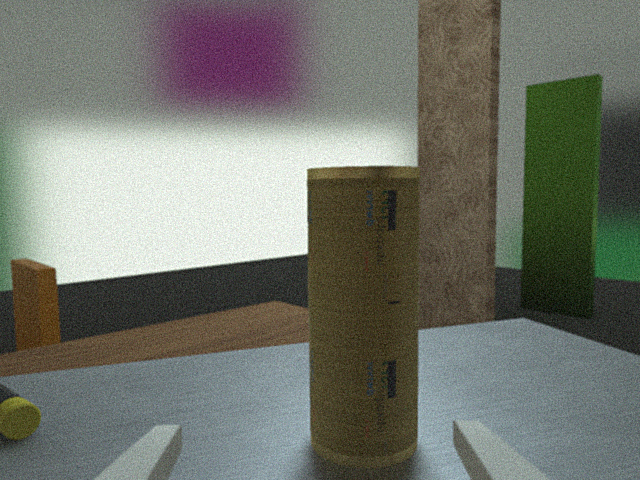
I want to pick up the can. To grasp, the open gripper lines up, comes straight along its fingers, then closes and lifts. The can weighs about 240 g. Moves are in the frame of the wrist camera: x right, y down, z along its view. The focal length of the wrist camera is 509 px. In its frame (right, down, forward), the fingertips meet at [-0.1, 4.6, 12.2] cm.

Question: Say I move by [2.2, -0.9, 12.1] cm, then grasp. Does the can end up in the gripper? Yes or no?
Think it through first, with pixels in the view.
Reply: Open fingertips: [297, 318] and [433, 316]
Their height above the table: 6.3 cm
Way in: clear.
The fingers overlap it by 2.2 cm from their tips.
Width at the pads: 5.1 cm
Once gripped, the pads press on it about 15° from head-on.
Weight: about 240 g
Center of mass: [363, 307]
The pads can hold that.
Answer: Yes

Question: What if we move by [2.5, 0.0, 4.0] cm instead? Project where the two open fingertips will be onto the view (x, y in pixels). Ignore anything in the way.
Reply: [293, 387] and [497, 384]

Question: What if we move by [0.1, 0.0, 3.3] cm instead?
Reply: [214, 394] and [428, 391]

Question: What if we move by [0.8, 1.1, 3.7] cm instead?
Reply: [240, 424] and [448, 421]
